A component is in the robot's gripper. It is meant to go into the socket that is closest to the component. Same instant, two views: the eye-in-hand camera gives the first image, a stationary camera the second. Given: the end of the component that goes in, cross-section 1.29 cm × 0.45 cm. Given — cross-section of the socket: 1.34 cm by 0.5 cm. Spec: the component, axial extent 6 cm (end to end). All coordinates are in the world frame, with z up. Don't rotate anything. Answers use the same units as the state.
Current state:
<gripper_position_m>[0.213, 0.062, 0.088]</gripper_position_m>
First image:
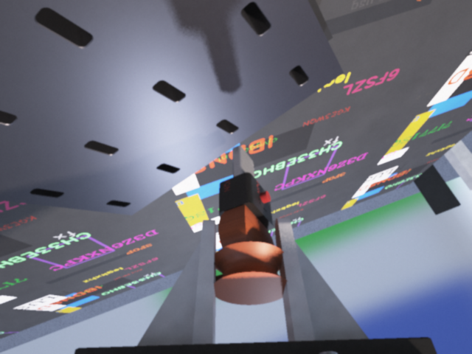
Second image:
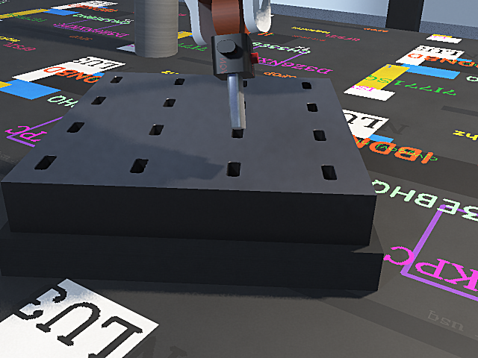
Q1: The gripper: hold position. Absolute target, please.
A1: [0.213, 0.062, 0.088]
